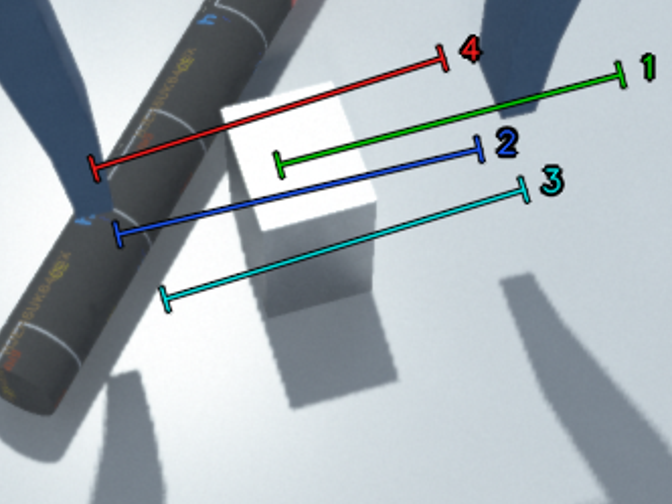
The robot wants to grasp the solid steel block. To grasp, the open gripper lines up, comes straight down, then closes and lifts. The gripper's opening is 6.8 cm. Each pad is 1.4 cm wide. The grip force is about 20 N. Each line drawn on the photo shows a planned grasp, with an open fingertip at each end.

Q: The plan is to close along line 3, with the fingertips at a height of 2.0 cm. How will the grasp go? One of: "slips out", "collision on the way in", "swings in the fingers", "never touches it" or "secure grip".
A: secure grip
